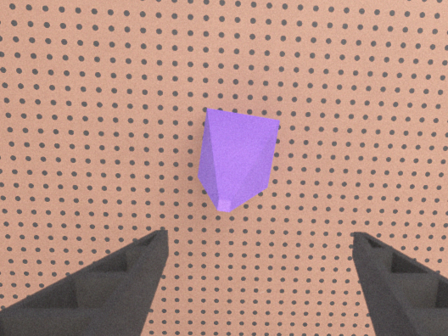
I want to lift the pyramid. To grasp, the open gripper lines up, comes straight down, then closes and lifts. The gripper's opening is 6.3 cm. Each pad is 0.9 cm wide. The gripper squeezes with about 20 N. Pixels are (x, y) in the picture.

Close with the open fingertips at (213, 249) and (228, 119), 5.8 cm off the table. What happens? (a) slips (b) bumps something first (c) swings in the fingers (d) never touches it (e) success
e
